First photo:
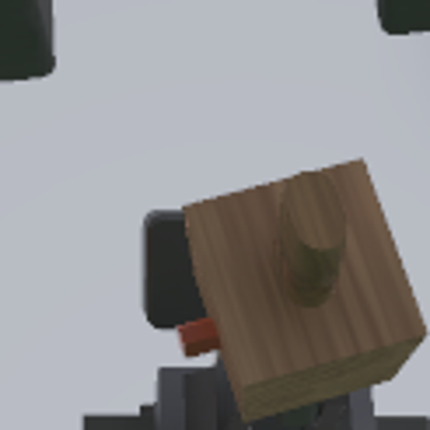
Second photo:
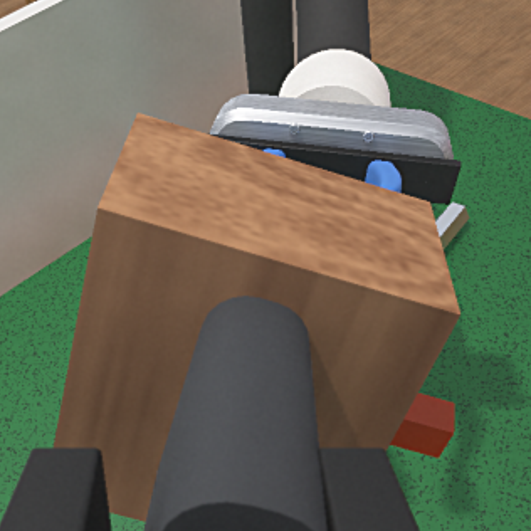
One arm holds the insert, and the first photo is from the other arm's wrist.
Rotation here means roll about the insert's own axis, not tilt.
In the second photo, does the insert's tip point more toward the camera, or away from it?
away

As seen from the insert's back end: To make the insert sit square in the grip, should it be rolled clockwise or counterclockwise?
counterclockwise

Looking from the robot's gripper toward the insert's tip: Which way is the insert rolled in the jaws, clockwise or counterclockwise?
clockwise

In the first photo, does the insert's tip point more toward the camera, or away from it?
toward

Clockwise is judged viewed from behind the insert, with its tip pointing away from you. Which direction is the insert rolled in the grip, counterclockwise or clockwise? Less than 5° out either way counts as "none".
clockwise
